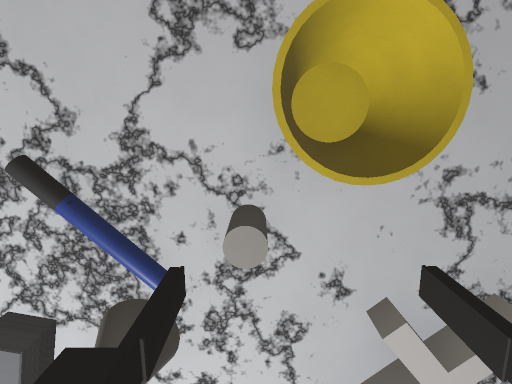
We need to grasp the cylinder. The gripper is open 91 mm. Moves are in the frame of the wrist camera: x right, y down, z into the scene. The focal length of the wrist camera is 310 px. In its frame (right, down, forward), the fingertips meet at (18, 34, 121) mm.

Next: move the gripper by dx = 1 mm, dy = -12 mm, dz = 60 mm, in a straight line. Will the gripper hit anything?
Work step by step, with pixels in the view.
Path of the gripper's tip: (302, 280) to (287, 230)
Height above the table: 104 mm to 44 mm
Nothing is in the way.
Answer: No
